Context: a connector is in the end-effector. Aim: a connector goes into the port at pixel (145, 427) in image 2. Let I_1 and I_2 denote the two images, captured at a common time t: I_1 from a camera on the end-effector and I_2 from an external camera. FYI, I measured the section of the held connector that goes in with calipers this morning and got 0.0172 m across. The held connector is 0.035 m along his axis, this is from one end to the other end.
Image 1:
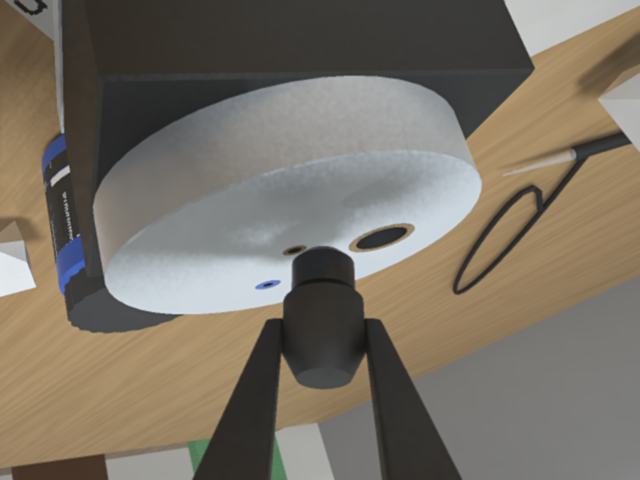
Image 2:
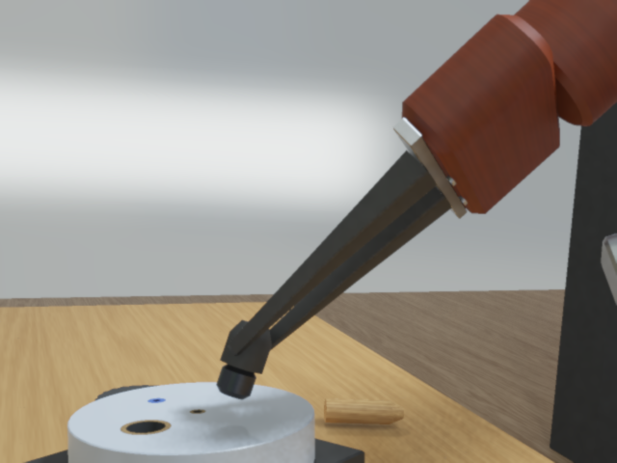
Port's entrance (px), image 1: [381, 238]
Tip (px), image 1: [323, 257]
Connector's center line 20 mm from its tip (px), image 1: [323, 323]
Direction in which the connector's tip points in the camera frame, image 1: [0.00, -0.83, 0.56]
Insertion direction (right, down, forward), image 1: [-0.27, -0.91, 0.32]
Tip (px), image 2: [231, 395]
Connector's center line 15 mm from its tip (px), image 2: [241, 364]
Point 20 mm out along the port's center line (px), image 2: [145, 383]
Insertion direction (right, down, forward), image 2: [0.01, 1.00, 0.05]
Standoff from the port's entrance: 11 mm
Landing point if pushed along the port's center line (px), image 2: [231, 419]
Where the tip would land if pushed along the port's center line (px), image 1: [312, 221]
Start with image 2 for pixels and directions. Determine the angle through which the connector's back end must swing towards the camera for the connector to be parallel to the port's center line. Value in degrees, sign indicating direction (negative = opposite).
6
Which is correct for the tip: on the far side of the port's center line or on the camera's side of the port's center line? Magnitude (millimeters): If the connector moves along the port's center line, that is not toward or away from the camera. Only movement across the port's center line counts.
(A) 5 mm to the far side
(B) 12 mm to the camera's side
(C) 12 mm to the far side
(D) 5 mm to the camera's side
A
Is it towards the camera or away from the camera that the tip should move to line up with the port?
Towards
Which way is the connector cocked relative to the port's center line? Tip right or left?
Left
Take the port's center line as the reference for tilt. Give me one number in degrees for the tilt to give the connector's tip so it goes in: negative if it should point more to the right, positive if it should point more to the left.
-20°
